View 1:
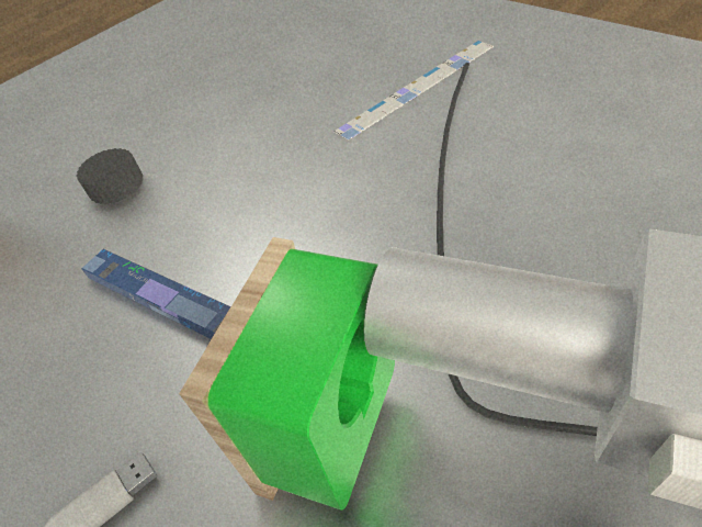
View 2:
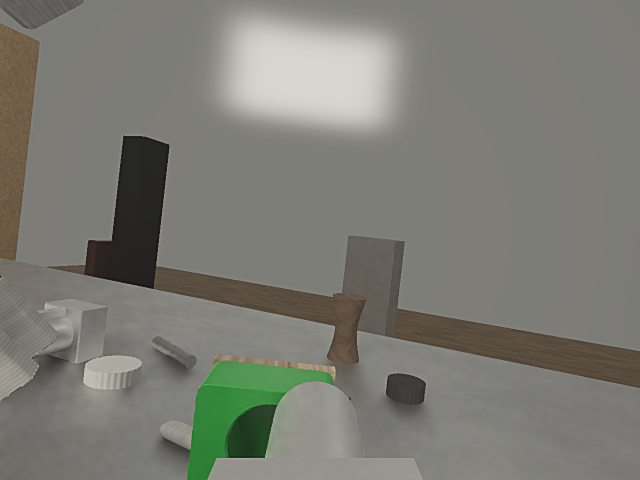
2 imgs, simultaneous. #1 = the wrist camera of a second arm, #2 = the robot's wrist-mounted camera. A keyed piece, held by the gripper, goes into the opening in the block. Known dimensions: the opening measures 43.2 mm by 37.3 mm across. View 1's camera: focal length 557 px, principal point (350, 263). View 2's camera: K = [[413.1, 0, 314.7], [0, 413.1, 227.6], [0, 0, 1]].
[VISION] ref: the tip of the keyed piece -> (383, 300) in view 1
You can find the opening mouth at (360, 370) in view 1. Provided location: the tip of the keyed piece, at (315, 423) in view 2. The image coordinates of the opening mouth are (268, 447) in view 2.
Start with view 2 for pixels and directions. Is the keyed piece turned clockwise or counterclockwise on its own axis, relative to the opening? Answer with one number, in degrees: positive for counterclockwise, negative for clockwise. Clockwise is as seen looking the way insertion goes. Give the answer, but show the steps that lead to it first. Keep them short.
Across its tip, its midline runs from (273, 423) to (356, 423)
Matched to the opening, that would run from (274, 418) to (356, 427)
So it's rolled about 6° counterclockwise
Answer: +6
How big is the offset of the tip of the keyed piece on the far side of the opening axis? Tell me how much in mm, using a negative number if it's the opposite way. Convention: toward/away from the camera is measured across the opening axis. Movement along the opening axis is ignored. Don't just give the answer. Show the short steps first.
View 2: tip at (315, 423), opening at (268, 447)
View 1: tip at (383, 300), opening at (360, 370)
Let g be the gap along the axis, d the offset away from view 2's camera, and s the offset to the right in view 2
s ≈ 19.8 mm
In view 2 it looks -12.7 mm out along the axis: 0.48 g + 0.87 d - 0.09 s = -12.7
In view 1 it looks 2.3 mm out along the axis: 0.96 g + 0.25 d + 0.12 s = 2.3
Solving: g = 3.7 mm, d = -14.6 mm
Answer: -14.6
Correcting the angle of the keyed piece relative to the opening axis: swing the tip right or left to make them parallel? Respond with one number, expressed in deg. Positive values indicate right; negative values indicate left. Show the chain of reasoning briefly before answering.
Tip at (315, 423)
30 mm back along its center line: (315, 461)
If it were straight, that would be at (315, 461)
The difference has a component of 0.8 px left
At about 2.71 px/mm, that's 0.8 / 2.71 = 0.3 mm
Its back end leans asin(0.3 / 30) = 1° that way, so its tip points right
Answer: -1
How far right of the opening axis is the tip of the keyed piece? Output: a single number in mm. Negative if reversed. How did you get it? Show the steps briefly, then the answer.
Tip at (315, 423), opening at (268, 447)
Gap along the axis ≈ 3.6 mm
Pushed straight in, it lands at (315, 419)
Its miss has a component of 44.0 px right
Scale that way ≈ 2.22 px/mm
Offset = 44.0 / 2.22 = 19.8 mm
Answer: +19.8
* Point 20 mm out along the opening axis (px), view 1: (417, 384)
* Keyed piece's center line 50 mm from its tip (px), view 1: (537, 333)
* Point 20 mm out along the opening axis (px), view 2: (263, 474)
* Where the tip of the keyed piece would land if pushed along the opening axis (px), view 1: (373, 298)
